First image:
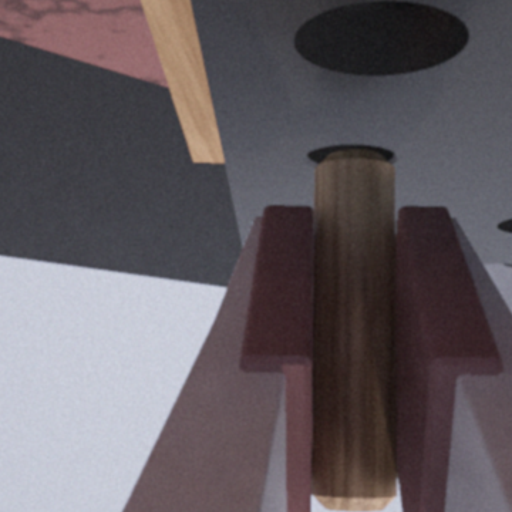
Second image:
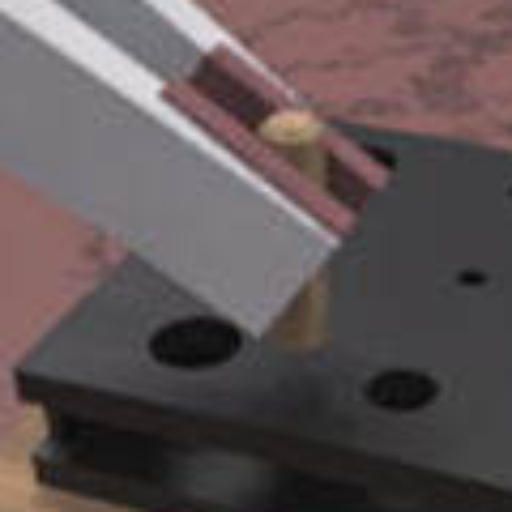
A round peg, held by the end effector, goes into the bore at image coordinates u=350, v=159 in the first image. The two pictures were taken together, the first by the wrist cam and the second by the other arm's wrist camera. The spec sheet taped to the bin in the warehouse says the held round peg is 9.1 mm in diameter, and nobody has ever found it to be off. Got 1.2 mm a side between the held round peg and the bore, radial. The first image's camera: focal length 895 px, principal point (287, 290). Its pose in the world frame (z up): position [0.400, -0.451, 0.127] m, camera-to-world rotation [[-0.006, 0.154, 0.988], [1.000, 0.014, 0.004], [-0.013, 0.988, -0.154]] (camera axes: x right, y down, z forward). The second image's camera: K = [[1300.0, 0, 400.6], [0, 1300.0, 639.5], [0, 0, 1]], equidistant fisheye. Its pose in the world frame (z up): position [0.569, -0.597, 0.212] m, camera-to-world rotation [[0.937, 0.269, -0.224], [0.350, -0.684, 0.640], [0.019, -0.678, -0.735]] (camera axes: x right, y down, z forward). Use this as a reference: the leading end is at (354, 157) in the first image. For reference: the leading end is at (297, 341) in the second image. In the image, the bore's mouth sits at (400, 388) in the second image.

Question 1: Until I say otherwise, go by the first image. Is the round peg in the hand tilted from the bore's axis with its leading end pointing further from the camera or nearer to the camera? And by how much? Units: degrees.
0 deg

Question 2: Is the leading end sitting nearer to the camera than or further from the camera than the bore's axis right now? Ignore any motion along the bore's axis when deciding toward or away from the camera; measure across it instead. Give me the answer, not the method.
nearer

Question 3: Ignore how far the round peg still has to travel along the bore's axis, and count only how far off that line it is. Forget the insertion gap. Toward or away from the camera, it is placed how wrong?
Too much toward the camera
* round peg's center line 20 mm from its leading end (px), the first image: (354, 335)
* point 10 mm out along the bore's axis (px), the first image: (350, 233)
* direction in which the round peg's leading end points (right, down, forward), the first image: [0.01, -0.99, 0.15]
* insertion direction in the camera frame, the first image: [0.01, -0.99, 0.15]
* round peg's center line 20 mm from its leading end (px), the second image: (294, 231)
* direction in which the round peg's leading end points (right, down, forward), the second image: [-0.02, 0.68, 0.73]
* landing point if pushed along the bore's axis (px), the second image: (298, 368)
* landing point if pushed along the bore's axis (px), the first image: (354, 114)
